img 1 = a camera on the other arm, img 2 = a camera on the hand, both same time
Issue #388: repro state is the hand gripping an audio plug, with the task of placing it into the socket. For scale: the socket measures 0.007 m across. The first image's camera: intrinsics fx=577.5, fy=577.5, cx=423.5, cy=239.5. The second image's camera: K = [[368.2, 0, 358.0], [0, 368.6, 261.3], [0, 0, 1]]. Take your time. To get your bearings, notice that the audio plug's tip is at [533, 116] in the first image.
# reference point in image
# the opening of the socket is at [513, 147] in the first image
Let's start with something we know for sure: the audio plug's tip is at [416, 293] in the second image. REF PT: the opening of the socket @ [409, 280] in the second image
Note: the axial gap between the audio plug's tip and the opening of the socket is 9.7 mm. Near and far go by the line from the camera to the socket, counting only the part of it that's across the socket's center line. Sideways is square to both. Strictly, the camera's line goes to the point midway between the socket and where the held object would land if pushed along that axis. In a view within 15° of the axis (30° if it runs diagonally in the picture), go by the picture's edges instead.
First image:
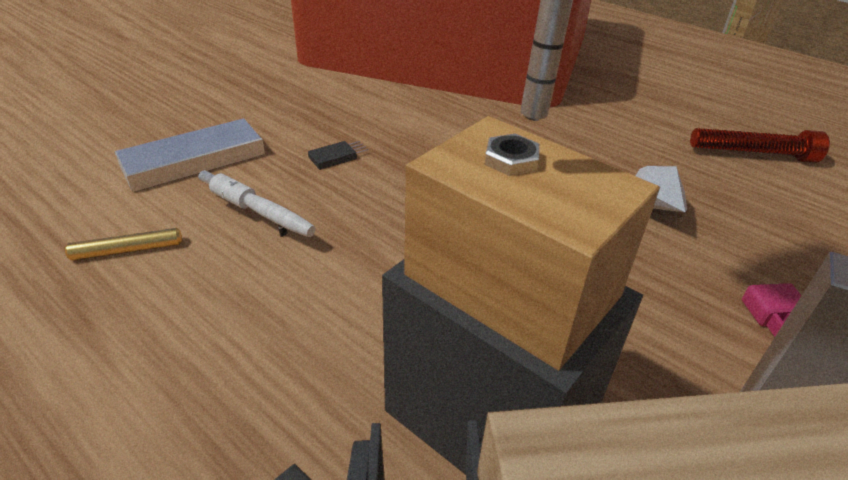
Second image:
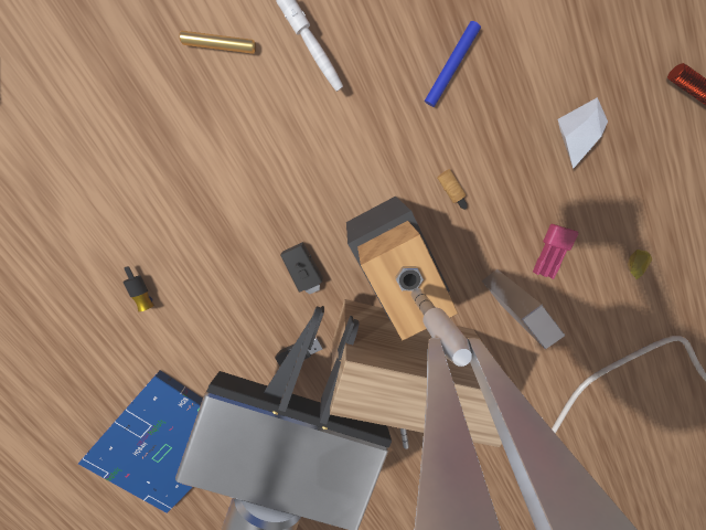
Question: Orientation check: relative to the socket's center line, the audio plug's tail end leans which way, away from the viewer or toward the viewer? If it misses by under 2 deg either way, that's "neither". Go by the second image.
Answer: neither
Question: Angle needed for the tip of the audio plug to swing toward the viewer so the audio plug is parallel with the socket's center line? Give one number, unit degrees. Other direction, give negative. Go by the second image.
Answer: 0
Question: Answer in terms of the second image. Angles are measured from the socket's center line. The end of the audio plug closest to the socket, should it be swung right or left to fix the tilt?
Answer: It should be swung right.
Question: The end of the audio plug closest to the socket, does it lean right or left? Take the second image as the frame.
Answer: It leans left.
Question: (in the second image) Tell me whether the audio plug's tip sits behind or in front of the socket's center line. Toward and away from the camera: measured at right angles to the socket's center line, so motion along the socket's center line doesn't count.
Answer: Behind
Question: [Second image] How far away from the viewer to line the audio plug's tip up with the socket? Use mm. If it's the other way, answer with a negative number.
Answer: -4.0
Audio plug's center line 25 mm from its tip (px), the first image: [556, 2]
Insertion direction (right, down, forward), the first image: [-0.03, 0.76, 0.64]
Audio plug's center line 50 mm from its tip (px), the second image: [451, 341]
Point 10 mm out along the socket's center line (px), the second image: [413, 287]
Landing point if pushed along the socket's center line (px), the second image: [413, 286]
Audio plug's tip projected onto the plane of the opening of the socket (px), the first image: [527, 153]
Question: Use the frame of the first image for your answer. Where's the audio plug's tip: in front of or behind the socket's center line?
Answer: In front
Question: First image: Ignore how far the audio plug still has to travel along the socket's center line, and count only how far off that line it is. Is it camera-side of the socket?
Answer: Yes.
